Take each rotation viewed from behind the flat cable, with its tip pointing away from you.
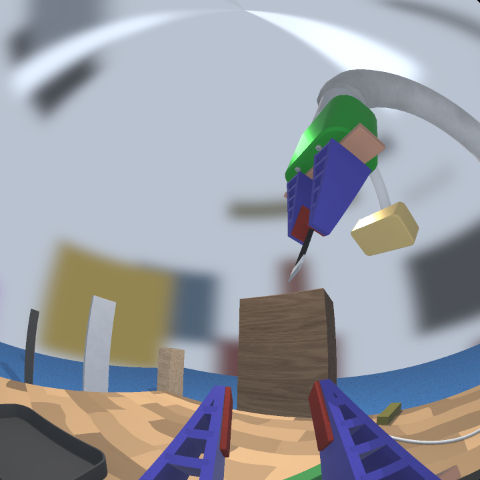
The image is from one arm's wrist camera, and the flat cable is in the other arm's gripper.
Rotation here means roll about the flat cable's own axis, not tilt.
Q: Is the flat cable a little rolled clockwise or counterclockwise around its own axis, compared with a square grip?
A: clockwise
